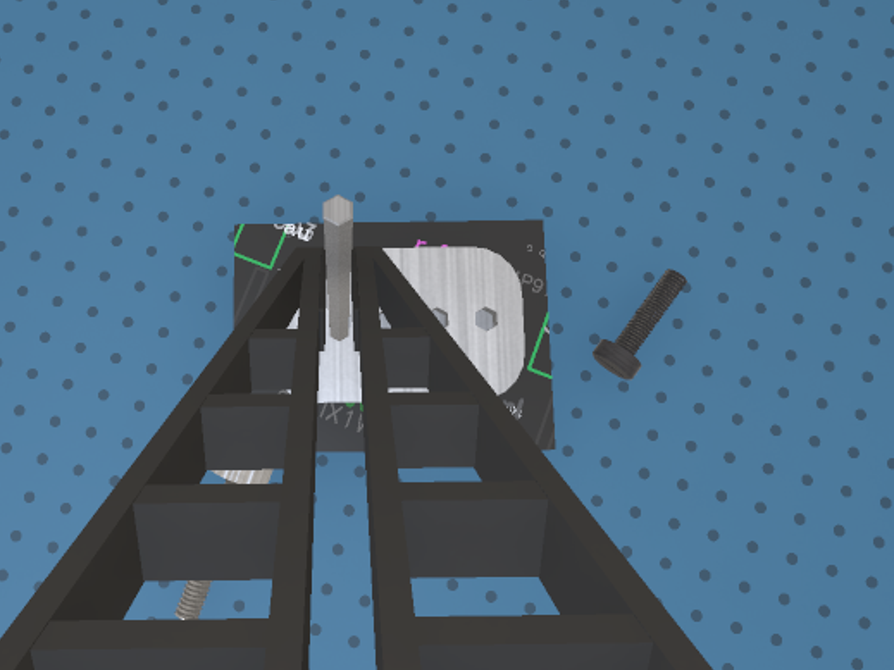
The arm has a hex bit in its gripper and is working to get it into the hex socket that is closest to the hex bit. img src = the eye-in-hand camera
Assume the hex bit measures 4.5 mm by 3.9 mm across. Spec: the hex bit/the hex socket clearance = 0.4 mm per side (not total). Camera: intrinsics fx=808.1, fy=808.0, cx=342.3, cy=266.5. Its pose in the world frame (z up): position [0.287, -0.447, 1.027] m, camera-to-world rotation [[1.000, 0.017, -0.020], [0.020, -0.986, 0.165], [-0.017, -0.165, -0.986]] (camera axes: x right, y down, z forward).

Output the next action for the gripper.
Swing the hex bit's tail end 8° down in the image, pivoting on its tip. Move the hex bit 2 mm up in the image. Then guide it straight in.

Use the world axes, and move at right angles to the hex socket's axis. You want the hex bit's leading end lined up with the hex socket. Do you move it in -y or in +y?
+y

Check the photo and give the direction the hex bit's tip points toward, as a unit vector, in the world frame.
[-0.02, -0.15, -0.99]

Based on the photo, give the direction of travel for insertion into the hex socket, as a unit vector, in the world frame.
[0.00, 0.00, -1.00]

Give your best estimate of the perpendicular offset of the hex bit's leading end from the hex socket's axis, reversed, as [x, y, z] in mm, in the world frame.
[0.0, 2.3, 0.0]

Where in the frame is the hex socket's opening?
[339, 320]

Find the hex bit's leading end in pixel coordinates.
[339, 331]

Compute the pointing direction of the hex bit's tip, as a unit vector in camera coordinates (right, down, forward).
[0.00, 0.31, 0.95]

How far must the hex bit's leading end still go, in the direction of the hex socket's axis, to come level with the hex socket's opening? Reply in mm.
Can't tell exactly from nearly end-on: about 0 to 16 mm. A side view would help.

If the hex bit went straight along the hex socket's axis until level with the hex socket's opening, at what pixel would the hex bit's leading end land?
[339, 331]

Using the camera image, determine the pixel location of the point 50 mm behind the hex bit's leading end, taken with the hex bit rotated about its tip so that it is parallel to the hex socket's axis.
[332, 302]

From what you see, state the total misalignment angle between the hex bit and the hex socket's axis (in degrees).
8°
